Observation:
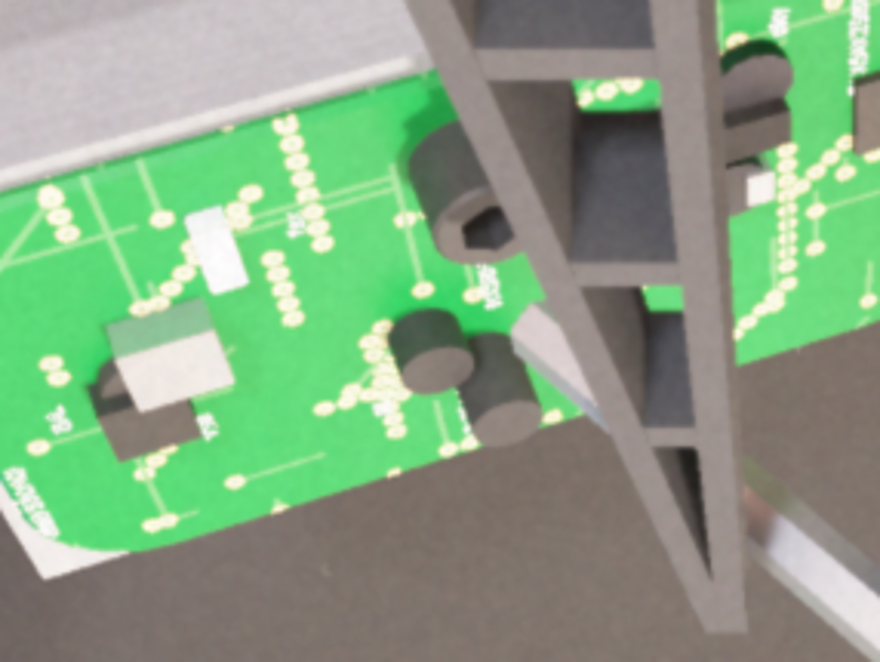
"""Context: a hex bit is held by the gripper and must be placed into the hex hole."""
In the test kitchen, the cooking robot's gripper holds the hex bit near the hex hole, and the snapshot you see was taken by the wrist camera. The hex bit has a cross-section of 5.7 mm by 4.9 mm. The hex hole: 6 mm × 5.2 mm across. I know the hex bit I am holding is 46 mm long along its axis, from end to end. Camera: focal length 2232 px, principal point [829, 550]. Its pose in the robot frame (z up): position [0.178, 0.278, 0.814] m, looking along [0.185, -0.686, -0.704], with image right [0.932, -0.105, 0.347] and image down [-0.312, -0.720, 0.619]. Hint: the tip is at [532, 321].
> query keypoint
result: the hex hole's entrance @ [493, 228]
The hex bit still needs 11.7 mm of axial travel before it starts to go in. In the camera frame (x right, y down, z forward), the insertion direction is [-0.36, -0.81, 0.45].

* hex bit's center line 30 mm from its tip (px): [802, 551]
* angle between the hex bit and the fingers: 91°
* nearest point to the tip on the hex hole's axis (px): [535, 337]
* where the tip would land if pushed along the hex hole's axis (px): [489, 211]
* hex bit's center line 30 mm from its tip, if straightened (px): [655, 634]
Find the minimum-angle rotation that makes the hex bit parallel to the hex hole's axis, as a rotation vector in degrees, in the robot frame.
[0, -24, -8]
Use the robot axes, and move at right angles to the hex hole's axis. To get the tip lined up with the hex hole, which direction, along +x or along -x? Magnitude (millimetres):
0 mm
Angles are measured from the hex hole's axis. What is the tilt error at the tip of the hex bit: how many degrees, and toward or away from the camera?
3° toward the camera
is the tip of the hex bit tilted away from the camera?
no
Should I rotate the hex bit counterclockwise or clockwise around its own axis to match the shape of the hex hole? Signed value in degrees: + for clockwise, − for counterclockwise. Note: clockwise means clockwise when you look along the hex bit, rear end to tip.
0
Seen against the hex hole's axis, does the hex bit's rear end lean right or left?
right
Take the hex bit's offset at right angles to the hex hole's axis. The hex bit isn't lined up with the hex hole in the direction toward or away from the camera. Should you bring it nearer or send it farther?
Farther
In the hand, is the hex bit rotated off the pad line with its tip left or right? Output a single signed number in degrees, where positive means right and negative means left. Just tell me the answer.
-46
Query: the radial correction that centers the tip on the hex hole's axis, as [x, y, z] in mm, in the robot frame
[0.0, -2.1, -0.7]
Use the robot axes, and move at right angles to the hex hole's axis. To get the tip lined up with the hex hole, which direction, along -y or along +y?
-y
